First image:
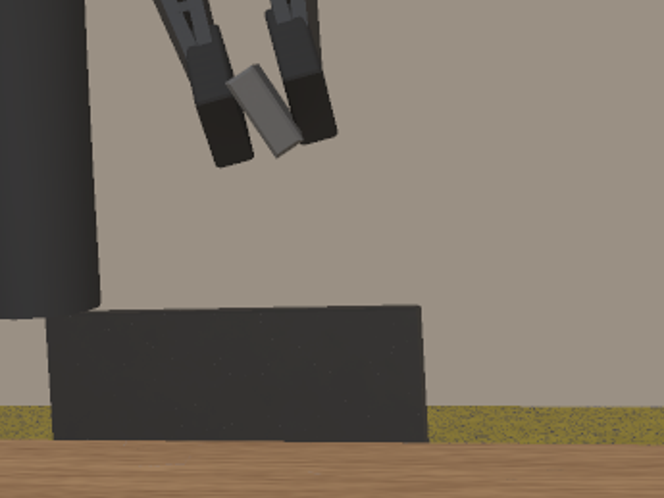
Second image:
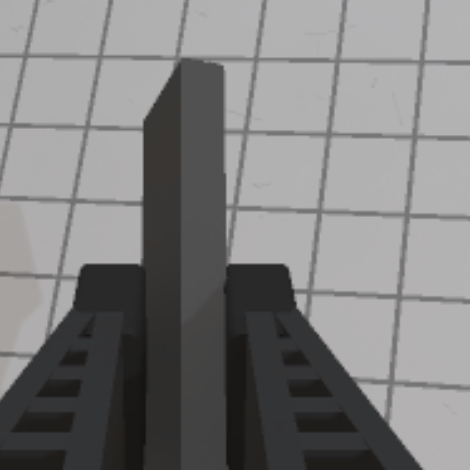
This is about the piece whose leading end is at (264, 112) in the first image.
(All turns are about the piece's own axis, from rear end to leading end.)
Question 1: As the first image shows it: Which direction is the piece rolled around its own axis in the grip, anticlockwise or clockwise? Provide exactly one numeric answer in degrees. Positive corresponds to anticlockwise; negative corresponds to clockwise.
19
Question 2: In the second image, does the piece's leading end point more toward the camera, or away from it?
away
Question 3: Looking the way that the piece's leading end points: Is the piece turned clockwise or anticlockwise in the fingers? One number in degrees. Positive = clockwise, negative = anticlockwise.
19
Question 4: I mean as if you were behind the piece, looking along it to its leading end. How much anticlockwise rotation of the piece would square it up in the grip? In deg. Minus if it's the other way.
19
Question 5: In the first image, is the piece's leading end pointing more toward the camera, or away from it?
toward
